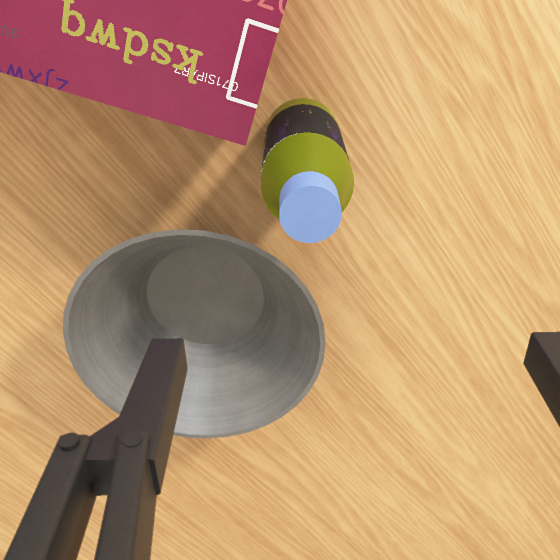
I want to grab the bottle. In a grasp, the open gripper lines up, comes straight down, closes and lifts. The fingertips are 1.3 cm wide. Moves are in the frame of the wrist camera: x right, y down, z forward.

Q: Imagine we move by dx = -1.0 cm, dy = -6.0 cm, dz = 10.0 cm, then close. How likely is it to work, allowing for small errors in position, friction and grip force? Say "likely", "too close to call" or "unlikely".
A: likely
